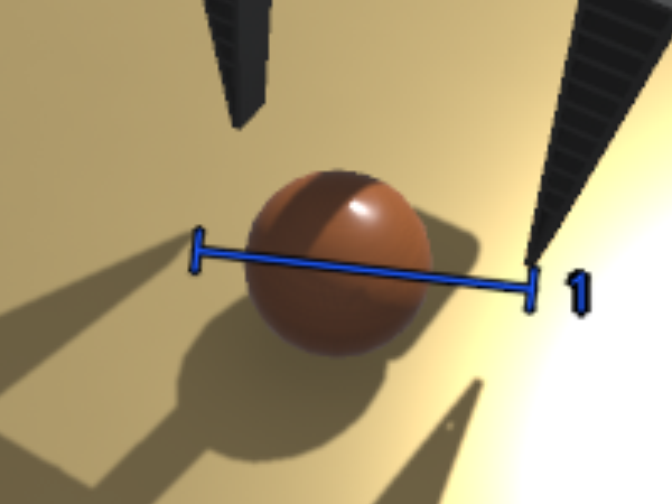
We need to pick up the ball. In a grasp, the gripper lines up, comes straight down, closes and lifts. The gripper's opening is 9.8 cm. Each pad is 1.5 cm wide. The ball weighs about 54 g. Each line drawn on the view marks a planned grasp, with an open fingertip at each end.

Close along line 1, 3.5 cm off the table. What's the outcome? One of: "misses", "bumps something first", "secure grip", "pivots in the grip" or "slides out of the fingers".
secure grip
